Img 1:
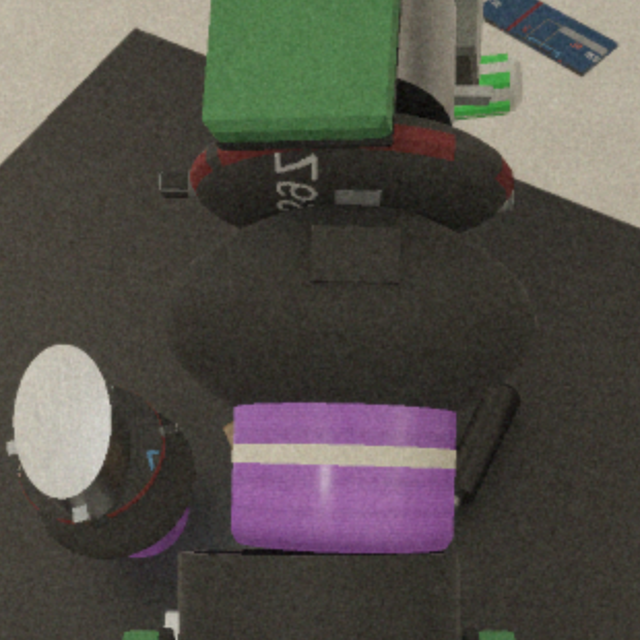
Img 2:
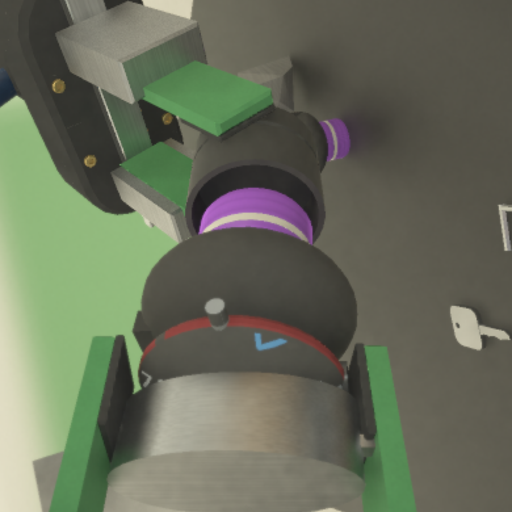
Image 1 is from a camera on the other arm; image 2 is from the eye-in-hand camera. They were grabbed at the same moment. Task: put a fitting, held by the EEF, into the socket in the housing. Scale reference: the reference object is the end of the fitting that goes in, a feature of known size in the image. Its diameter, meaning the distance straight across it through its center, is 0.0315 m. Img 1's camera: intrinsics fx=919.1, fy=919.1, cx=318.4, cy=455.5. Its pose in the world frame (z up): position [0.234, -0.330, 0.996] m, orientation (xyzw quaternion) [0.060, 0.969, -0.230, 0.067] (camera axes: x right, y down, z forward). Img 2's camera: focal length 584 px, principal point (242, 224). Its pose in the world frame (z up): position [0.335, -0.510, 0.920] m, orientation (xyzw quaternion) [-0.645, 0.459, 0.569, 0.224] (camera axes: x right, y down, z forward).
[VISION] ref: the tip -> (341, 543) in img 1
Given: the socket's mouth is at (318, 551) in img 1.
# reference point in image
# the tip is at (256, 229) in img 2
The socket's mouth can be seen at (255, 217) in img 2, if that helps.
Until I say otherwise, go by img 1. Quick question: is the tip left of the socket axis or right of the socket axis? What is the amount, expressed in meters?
0.003 m right
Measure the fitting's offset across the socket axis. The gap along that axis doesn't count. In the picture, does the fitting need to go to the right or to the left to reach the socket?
It needs to go to the left.
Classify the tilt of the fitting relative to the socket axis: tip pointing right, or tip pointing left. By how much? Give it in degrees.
2° left
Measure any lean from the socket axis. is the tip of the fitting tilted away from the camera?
yes
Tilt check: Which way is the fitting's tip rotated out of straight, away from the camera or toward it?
The tip is rotated 4° away from the camera.
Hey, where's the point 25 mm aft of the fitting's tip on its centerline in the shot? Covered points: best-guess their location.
(346, 368)
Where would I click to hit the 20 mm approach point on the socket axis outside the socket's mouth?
(318, 412)
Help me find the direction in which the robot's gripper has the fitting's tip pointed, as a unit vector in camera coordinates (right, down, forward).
[-0.03, 1.00, -0.01]
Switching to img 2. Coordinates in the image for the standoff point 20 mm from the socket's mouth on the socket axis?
(254, 267)
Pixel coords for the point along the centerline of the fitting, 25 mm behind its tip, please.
(250, 296)
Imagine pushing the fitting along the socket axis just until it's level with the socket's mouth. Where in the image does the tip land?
(256, 226)
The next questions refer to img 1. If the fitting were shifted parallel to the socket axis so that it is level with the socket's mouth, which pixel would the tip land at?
(341, 551)
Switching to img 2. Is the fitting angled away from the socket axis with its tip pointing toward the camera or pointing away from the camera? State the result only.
toward
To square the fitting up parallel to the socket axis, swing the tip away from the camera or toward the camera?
away
